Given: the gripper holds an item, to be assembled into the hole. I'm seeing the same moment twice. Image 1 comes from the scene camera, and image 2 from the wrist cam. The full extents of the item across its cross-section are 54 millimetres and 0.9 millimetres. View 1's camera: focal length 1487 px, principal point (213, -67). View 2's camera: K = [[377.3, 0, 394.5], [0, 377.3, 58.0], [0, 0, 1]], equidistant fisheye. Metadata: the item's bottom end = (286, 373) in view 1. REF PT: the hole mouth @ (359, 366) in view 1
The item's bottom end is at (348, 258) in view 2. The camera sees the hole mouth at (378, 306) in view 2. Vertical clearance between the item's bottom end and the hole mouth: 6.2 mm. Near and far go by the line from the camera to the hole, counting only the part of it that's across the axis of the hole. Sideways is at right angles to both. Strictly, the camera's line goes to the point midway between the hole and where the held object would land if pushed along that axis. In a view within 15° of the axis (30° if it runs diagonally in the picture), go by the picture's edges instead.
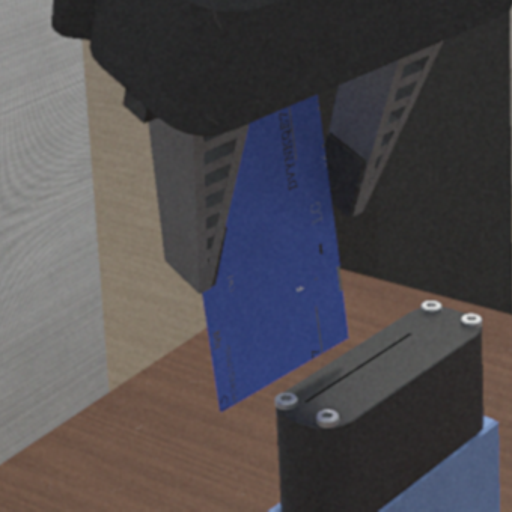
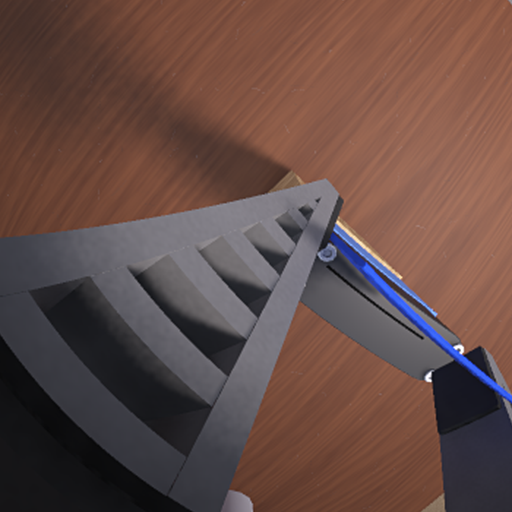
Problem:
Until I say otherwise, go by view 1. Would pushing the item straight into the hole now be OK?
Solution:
No. Swing the item's rear end 5 degrees right, pivoting on its tip. Turn it 6 degrees counterclockwise, as seen from its rear end. Shift the item 0.023 m right and 0.014 m farther from the camera. Then slide it straight in.
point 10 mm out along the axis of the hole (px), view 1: (358, 337)
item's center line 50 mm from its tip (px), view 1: (265, 221)
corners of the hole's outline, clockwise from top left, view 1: (305, 400), (407, 334), (410, 335), (308, 401)
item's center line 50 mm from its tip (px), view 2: (398, 305)
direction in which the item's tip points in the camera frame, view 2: [-0.33, 0.27, 0.90]
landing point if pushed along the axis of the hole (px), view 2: (345, 253)
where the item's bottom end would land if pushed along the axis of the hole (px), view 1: (287, 392)
